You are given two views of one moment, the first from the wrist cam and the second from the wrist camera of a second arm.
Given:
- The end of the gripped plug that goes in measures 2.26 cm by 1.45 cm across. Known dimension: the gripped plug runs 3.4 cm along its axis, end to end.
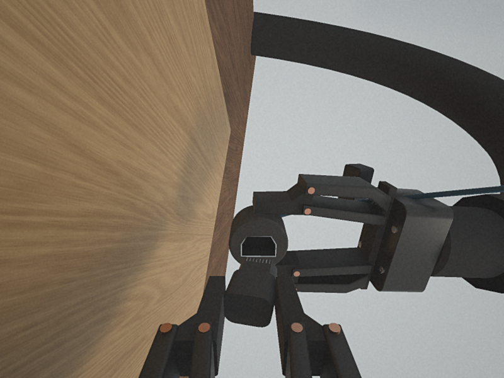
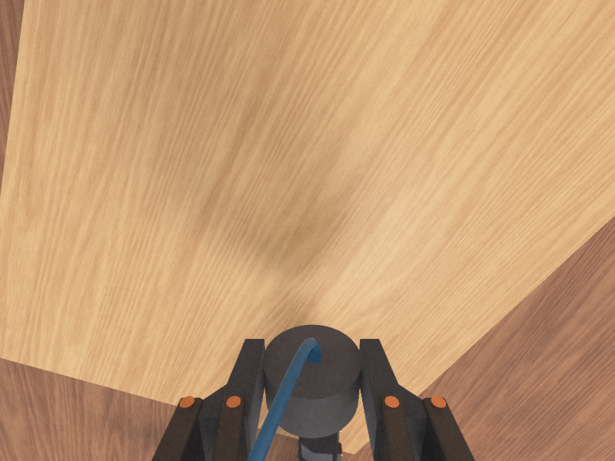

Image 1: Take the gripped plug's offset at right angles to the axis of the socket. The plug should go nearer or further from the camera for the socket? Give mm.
Nearer, 1.7 mm.
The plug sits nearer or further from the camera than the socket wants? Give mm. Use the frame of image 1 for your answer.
Further, 1.7 mm.
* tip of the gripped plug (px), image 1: (258, 268)
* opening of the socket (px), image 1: (258, 246)
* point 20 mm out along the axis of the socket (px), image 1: (259, 264)
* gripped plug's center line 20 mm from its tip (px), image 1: (252, 290)
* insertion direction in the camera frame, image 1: [-0.01, -0.37, 0.93]
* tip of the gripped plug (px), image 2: (317, 426)
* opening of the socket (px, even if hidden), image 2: (314, 395)
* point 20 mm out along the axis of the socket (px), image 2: (314, 425)
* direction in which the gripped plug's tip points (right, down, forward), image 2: [-0.02, -0.81, -0.58]
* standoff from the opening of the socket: 21.6 mm
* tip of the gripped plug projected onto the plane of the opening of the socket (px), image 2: (317, 394)
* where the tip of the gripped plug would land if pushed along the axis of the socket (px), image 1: (257, 248)
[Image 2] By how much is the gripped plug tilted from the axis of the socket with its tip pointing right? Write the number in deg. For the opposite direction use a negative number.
-1
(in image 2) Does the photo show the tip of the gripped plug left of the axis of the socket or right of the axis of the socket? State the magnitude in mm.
1.8 mm right
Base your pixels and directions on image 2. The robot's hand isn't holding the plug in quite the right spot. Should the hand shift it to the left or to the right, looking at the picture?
It should shift it to the left.
